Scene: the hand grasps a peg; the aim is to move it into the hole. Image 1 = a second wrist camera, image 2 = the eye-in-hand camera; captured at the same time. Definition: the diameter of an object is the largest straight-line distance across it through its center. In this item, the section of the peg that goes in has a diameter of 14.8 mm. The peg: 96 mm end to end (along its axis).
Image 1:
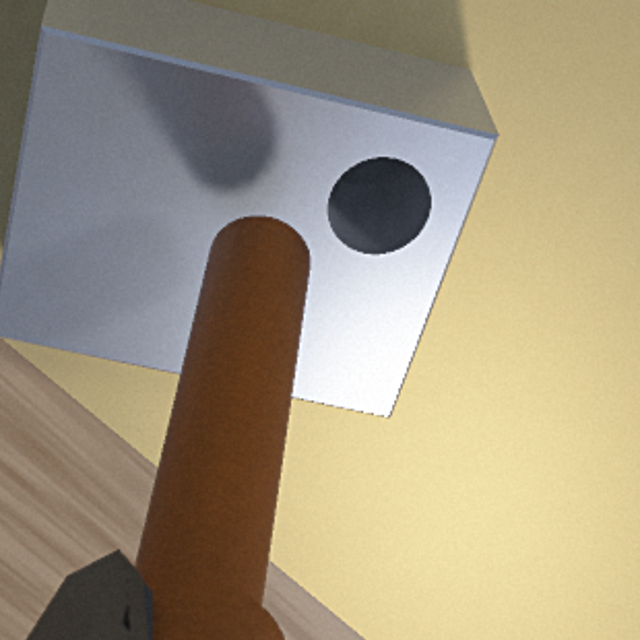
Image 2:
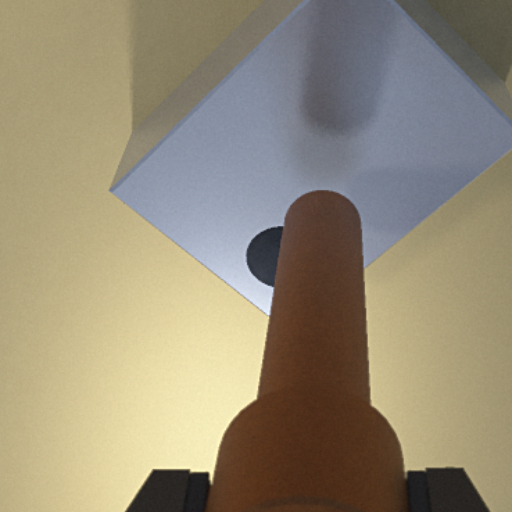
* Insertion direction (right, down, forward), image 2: [-0.01, -0.51, 0.86]
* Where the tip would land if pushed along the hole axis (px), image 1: [256, 217]
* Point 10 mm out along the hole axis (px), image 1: [386, 236]
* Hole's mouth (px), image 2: [283, 257]

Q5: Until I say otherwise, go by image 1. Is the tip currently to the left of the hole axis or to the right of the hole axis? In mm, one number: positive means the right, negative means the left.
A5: -19

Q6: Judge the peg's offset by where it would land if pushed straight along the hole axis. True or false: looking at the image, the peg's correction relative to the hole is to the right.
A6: True
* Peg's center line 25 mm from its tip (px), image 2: [319, 281]
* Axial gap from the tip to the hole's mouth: 15 mm

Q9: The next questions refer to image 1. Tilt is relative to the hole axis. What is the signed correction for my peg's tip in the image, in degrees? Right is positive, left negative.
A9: -9°

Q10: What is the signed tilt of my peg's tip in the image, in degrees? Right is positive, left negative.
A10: 9°
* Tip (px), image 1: [259, 260]
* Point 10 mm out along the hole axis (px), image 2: [281, 284]
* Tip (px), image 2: [322, 226]
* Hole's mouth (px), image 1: [379, 206]

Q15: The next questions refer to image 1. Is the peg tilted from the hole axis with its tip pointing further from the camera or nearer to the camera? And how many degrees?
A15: Nearer, 4°
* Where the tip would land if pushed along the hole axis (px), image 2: [322, 189]
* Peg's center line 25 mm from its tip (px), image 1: [240, 363]

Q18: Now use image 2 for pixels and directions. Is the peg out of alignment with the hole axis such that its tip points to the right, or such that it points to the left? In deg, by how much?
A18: Right, 1°

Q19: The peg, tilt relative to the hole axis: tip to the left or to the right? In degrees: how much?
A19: Right, 1°
